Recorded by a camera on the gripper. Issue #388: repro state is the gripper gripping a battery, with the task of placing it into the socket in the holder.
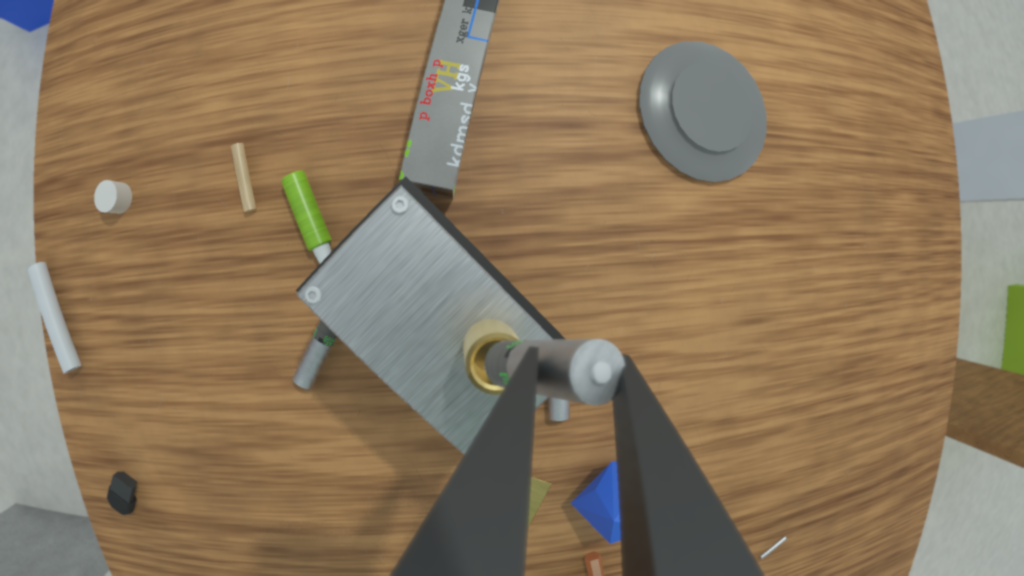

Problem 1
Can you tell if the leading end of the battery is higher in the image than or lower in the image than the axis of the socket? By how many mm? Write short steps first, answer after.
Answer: Leading end at (506, 364), socket at (497, 364)
Gap along the axis ≈ 17.6 mm
Pushed straight in, it lands at (500, 351)
Its miss has a component of 12.1 px up in the image
Scale that way ≈ 2.9 px/mm
Offset = 12.1 / 2.9 = 4.2 mm
=> Higher, 4.2 mm

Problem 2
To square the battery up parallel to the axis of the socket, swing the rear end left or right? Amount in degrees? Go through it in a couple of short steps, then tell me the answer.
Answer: Leading end at (506, 364)
50 mm back along its center line: (599, 372)
If it were straight, that would be at (532, 420)
The difference has a component of 69.3 px right
At about 4.7 px/mm, that's 69.3 / 4.7 = 14.7 mm
Its rear end leans asin(14.7 / 50) = 17° that way, so its leading end points left
=> Left, 17 degrees

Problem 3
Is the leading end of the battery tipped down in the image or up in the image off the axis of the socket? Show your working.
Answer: Leading end at (506, 364)
50 mm back along its center line: (599, 372)
If it were straight, that would be at (532, 420)
The difference has a component of 40.8 px up in the image
At about 4.58 px/mm, that's 40.8 / 4.58 = 8.9 mm
Its rear end leans asin(8.9 / 50) = 10° that way, so its leading end points down in the image
=> Down
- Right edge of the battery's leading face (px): (527, 363)
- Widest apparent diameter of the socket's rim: 47 px
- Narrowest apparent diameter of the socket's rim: 45 px
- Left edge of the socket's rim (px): (473, 364)
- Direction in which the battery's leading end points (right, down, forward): [-0.40, 0.09, 0.91]
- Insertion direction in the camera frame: [-0.12, -0.09, 0.99]
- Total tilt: 20 degrees
